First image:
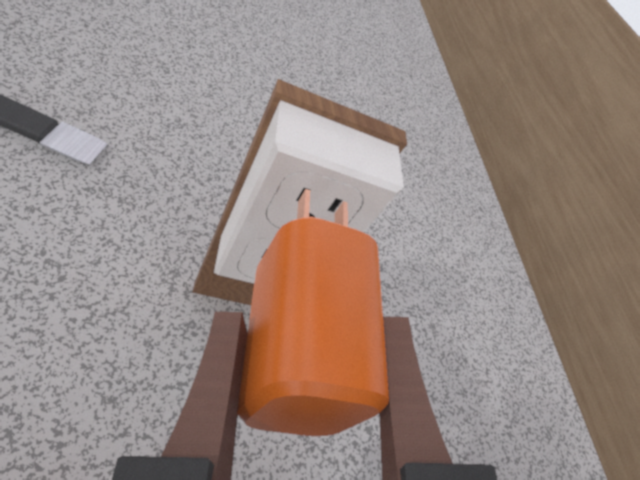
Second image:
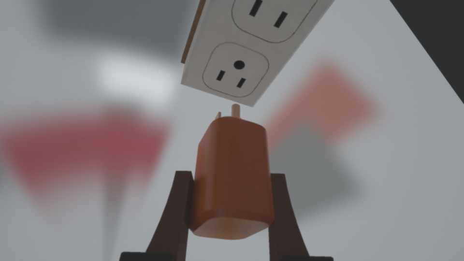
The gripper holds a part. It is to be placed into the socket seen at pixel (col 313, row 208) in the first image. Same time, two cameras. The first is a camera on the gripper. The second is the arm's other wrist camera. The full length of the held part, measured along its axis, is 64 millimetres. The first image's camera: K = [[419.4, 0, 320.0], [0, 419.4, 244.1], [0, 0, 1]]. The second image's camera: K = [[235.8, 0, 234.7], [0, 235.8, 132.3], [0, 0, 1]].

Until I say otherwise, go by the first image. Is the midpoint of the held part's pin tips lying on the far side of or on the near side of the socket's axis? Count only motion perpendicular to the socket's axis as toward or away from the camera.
near side

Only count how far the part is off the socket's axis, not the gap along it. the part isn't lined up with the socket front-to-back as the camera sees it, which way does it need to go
back, away from the camera

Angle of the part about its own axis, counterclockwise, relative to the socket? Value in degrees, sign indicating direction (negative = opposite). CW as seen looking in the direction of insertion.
0.6

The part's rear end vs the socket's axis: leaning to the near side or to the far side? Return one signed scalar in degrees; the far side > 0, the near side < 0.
-0.1

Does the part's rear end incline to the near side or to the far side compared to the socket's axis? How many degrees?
near side, 0.1 deg

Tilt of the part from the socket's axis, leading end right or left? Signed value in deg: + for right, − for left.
0.2
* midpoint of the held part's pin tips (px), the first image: (316, 210)
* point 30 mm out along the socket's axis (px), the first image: (311, 276)
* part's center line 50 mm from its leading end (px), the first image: (310, 360)
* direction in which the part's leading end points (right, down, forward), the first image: [0.02, -0.80, 0.59]
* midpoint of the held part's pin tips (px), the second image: (231, 112)
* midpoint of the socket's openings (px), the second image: (234, 72)
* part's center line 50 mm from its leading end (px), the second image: (229, 197)
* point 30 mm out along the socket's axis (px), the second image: (233, 114)
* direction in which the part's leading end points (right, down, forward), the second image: [0.01, -0.81, 0.59]
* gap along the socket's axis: 15.0 mm
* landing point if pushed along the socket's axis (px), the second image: (232, 93)
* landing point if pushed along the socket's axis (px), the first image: (317, 178)
